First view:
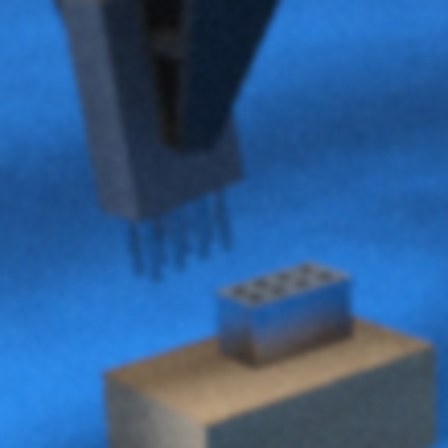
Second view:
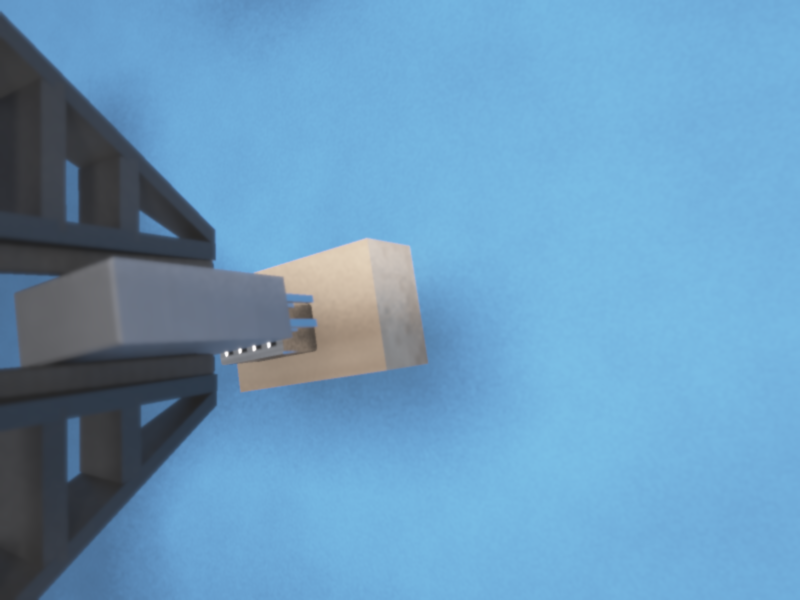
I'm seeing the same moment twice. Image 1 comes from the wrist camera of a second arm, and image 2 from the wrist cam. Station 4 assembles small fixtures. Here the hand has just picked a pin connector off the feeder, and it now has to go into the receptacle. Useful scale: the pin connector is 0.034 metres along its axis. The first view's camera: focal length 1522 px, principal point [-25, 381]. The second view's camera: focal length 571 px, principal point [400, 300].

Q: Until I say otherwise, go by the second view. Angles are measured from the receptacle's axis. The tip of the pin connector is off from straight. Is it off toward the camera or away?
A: away
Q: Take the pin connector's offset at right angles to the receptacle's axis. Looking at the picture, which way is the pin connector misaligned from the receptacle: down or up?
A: Up
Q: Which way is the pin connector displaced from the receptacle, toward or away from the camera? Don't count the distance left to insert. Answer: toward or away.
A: toward
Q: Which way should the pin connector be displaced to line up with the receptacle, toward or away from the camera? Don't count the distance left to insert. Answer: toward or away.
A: away
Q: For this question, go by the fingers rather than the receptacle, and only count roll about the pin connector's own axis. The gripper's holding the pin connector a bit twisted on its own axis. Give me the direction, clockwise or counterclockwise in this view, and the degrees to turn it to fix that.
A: Clockwise, 11°
